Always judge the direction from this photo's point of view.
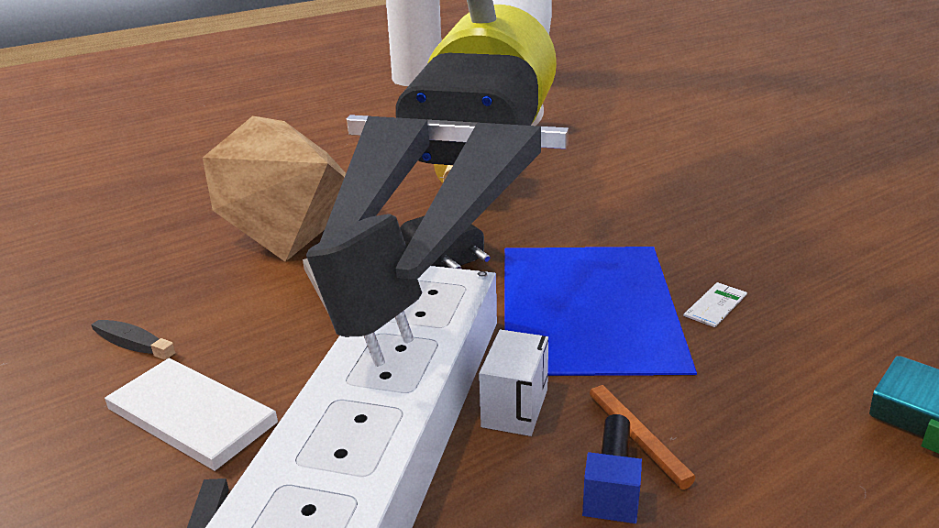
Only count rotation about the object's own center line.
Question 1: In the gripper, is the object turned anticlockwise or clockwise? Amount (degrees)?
Clockwise, 18 degrees
